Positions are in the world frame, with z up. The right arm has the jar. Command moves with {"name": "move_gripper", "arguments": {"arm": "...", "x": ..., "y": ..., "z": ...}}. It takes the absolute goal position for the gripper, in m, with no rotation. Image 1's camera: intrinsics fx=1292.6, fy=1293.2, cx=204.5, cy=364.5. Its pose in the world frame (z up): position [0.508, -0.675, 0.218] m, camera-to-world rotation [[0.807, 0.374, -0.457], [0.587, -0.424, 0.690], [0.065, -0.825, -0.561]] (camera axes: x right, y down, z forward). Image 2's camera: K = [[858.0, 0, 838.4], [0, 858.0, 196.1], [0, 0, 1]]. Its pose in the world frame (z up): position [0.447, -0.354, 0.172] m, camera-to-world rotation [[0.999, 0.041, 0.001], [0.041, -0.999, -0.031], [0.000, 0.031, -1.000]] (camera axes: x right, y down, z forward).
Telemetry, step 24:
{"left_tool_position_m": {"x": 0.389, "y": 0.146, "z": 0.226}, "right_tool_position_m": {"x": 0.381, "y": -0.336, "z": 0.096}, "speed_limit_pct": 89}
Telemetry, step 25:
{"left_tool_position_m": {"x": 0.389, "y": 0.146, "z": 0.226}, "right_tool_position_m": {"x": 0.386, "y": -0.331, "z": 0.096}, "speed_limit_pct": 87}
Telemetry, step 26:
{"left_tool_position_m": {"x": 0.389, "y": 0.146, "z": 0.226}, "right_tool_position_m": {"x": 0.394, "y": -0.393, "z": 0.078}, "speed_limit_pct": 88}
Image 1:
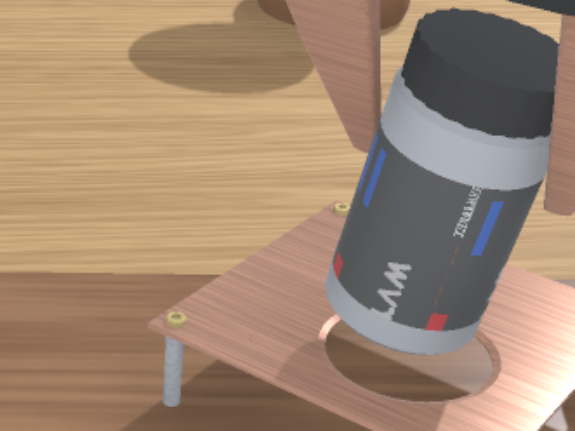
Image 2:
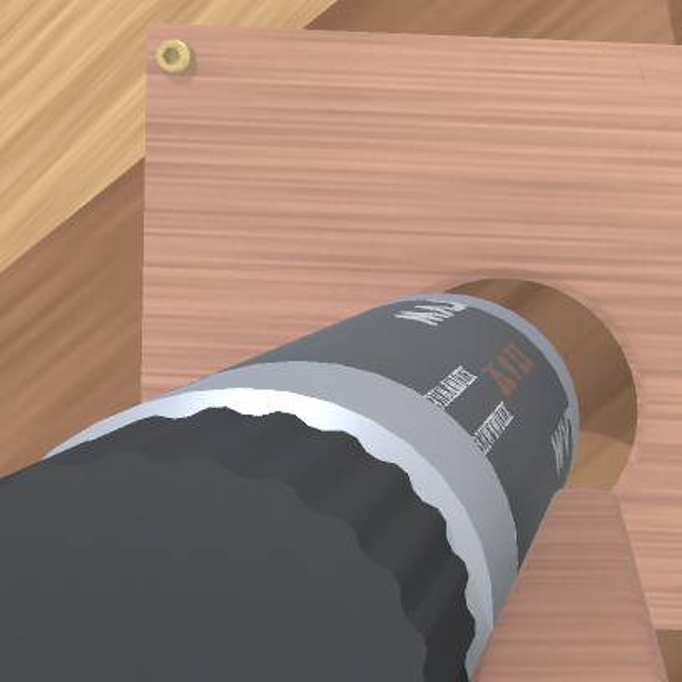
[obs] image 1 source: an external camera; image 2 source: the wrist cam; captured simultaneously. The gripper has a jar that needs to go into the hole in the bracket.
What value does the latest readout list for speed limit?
88%
